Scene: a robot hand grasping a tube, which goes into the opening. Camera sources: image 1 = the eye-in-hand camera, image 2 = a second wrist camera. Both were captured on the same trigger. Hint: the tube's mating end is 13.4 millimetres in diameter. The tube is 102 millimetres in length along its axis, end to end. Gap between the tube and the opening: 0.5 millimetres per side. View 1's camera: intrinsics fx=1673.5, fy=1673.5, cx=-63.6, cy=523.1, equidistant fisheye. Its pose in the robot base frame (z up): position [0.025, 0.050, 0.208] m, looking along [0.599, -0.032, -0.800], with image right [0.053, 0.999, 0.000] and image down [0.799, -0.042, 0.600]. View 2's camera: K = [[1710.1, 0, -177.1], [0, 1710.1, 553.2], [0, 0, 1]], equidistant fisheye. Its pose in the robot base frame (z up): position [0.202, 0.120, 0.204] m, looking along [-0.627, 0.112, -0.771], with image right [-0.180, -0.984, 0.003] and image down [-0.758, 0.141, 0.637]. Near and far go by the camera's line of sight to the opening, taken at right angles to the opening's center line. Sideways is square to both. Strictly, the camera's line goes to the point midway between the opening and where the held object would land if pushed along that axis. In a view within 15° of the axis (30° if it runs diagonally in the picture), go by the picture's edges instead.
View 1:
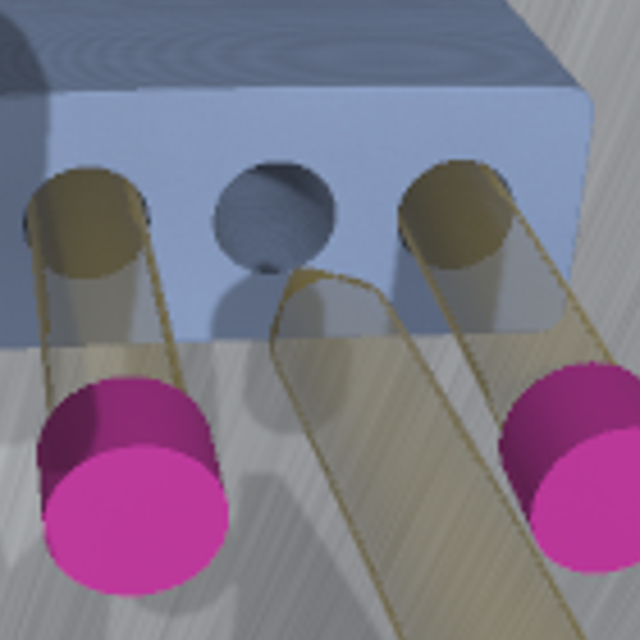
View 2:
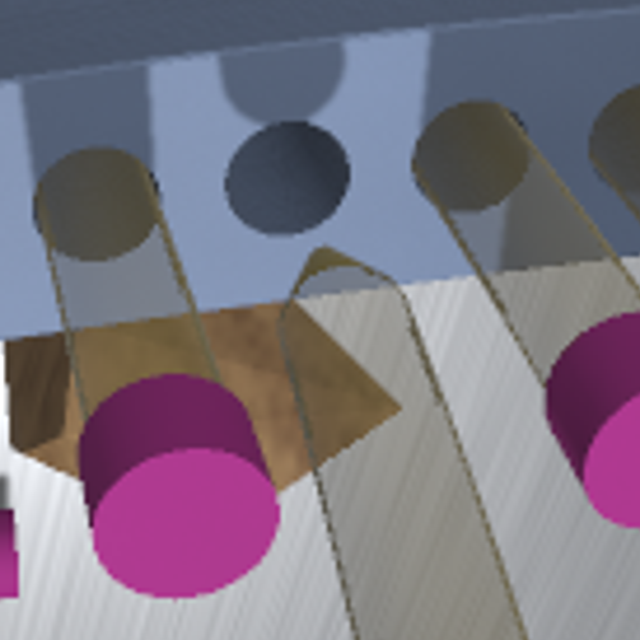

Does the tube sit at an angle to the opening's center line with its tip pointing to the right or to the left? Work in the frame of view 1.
Left

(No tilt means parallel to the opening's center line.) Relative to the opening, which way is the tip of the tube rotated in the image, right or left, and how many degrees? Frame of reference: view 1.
Left, 4 degrees
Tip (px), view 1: (302, 280)
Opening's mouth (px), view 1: (275, 218)
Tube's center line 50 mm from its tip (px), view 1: (452, 565)
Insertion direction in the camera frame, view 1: [0.00, -0.60, 0.80]
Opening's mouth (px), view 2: (288, 179)
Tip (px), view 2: (323, 259)
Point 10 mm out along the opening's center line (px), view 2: (309, 222)
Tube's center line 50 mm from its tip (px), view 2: (424, 585)
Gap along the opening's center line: 0.0164 m
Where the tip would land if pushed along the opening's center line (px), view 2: (287, 186)
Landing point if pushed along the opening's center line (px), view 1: (276, 211)
